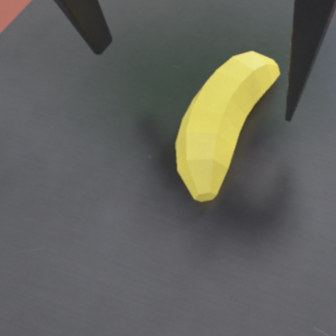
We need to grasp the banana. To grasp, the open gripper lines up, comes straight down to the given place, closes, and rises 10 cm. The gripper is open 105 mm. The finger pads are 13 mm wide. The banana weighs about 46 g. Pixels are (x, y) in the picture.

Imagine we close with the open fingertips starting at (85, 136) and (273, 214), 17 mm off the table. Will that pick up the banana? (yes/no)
no
